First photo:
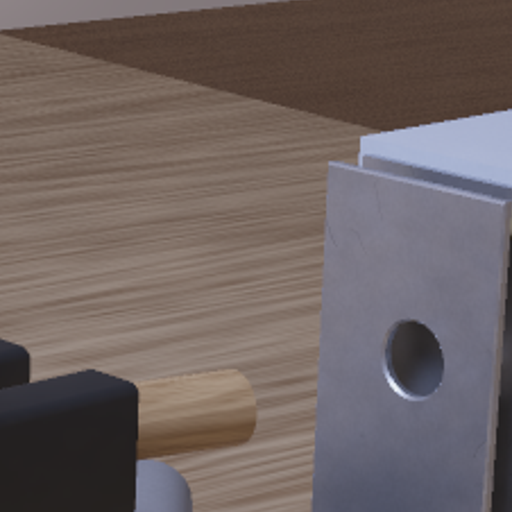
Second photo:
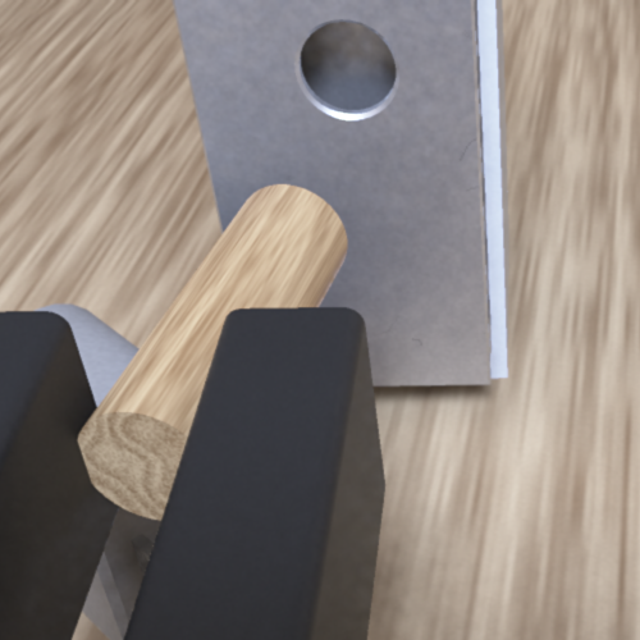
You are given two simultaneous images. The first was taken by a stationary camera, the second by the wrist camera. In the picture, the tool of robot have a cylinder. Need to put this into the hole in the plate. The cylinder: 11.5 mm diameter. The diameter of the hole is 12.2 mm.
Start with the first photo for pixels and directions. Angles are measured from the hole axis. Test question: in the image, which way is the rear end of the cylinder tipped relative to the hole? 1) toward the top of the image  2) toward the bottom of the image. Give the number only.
1

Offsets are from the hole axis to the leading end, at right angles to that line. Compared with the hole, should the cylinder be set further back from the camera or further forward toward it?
Further forward

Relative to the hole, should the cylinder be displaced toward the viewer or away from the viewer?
Toward the viewer

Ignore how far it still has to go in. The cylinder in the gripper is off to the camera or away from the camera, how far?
Away from the camera, 2.0 mm.

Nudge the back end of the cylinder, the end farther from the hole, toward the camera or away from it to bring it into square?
Toward the camera
